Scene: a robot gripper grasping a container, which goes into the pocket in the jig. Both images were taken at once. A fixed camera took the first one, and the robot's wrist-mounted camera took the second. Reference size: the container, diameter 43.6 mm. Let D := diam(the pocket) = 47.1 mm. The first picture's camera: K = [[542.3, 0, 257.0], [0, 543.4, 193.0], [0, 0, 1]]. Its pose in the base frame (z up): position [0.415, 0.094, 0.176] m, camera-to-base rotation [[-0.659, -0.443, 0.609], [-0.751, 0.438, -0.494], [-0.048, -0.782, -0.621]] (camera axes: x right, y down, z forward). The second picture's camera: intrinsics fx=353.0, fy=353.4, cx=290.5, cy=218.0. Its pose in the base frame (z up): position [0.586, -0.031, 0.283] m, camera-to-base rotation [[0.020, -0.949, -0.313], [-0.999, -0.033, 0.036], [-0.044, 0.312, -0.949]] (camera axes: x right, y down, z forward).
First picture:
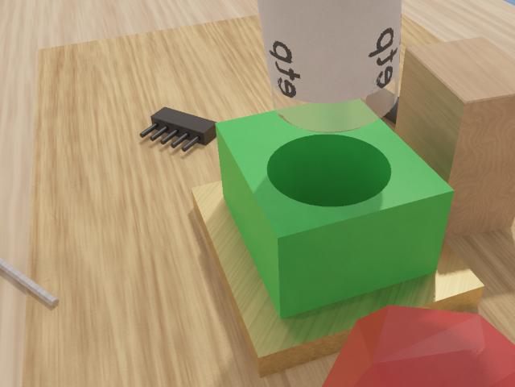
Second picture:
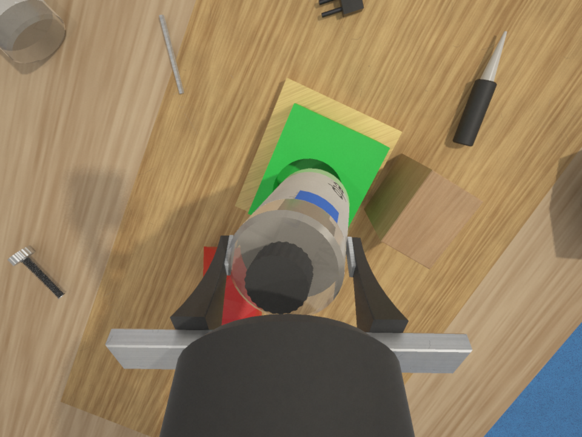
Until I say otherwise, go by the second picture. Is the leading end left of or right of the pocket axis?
Right
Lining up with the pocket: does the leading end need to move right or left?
Left
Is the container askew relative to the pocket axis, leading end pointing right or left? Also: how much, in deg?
Right, 8°
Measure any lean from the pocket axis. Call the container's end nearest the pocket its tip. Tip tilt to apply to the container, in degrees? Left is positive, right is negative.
+8°
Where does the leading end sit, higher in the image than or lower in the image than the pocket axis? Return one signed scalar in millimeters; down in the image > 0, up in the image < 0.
-0.7
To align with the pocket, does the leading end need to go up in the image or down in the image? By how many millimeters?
Down, 0.7 mm
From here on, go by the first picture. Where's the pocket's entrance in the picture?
x=328, y=167
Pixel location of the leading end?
x=334, y=98
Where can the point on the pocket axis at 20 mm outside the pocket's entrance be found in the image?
x=330, y=121
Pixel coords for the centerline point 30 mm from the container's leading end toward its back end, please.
x=329, y=18
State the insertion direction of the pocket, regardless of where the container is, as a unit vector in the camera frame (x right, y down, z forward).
[0.05, 0.78, 0.62]
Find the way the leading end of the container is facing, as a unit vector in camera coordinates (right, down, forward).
[0.15, 0.72, 0.68]
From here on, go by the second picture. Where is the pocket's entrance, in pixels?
x=307, y=193
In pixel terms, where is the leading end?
x=312, y=204
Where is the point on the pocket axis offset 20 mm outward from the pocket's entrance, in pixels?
x=307, y=201
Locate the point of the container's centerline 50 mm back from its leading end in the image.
x=299, y=233
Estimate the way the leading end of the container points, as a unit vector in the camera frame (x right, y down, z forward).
[0.18, -0.31, 0.94]
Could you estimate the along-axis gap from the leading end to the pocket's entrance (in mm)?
28.2 mm
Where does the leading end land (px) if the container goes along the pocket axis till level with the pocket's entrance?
x=311, y=192
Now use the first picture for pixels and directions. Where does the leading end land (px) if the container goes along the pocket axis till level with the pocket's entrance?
x=331, y=163
